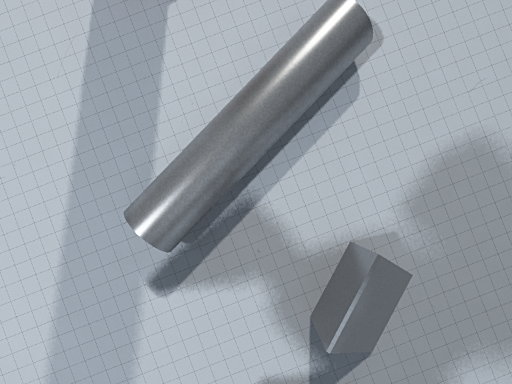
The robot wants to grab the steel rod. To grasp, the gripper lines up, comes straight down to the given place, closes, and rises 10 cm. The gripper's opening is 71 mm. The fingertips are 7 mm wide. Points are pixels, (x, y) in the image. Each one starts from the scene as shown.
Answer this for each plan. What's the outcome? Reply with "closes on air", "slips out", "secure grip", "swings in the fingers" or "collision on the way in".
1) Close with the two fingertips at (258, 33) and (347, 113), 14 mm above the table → swings in the fingers
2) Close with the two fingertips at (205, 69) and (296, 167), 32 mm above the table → slips out
